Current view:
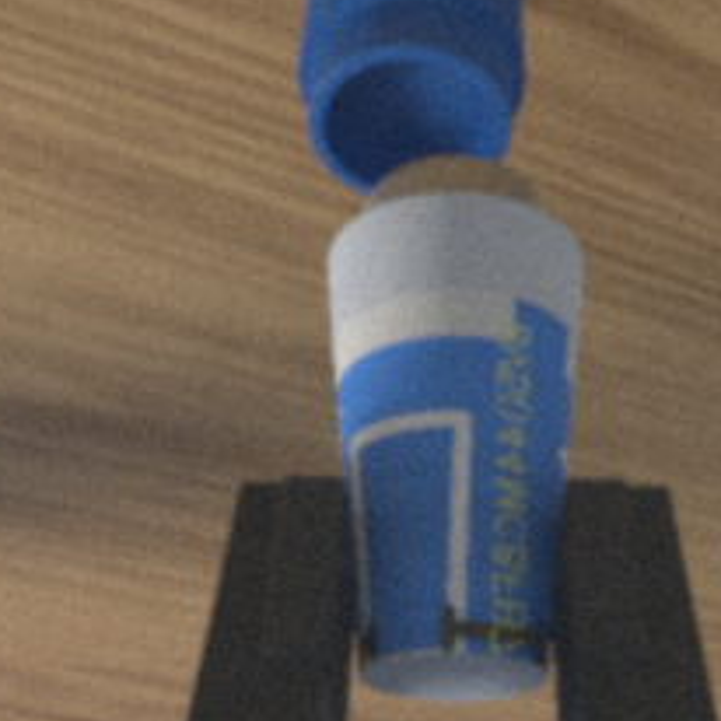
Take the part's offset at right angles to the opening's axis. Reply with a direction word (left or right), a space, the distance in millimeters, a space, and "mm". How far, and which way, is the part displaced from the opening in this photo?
right 5.9 mm
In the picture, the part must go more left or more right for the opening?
More left
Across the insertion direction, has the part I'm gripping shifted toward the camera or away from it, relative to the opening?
It has shifted away from the camera.
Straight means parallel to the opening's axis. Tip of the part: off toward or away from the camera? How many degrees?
Toward, 8°
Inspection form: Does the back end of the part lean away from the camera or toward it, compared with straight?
The back end leans 8° away from the camera.
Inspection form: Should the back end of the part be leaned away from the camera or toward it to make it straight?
The back end should be leaned 8° toward the camera.
